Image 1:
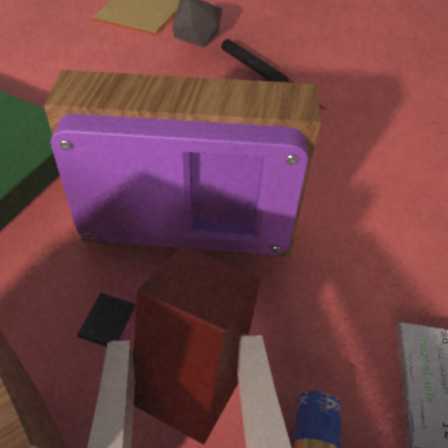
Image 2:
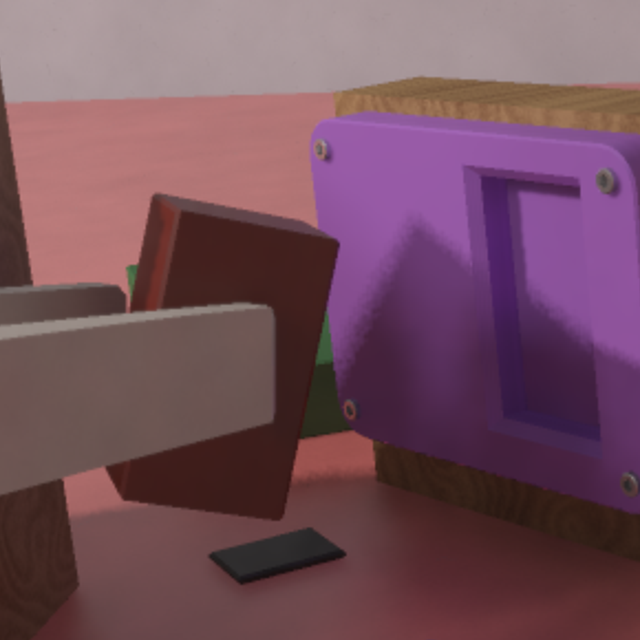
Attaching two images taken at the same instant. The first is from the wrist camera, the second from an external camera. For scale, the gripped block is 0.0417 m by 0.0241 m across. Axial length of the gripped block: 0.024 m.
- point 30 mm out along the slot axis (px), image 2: (386, 353)
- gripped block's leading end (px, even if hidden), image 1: (212, 316)
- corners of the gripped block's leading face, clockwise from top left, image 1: (185, 246), (259, 276), (237, 380), (172, 348)
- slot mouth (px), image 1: (223, 201)
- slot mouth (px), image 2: (531, 310)
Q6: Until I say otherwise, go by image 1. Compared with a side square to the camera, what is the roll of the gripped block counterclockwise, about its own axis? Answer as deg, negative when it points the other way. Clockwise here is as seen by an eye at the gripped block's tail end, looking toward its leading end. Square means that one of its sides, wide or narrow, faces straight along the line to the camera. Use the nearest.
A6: 19
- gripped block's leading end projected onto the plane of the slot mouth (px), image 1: (222, 197)
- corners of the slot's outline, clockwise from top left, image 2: (471, 177), (571, 189), (593, 445), (494, 420)
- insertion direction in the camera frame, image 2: [0.73, -0.23, 0.64]
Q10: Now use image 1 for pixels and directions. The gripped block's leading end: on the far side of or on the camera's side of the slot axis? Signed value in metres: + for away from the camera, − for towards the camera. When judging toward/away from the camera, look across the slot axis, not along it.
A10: -0.0018
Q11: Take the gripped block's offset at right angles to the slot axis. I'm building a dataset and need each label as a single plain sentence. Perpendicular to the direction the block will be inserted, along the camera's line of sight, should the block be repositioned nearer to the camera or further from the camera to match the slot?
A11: It should be repositioned further from the camera.
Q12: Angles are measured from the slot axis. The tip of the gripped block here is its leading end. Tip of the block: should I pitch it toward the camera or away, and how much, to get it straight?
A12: Toward, 20°
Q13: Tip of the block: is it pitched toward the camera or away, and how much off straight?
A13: Away, 20°
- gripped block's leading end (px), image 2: (295, 366)
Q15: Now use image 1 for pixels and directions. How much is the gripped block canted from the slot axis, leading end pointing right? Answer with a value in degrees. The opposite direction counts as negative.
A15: 23
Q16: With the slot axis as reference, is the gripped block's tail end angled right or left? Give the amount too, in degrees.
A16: 23 degrees left
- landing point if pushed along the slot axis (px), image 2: (527, 298)
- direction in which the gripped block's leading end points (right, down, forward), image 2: [0.92, 0.17, 0.37]
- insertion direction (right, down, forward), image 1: [0.09, -0.72, 0.69]
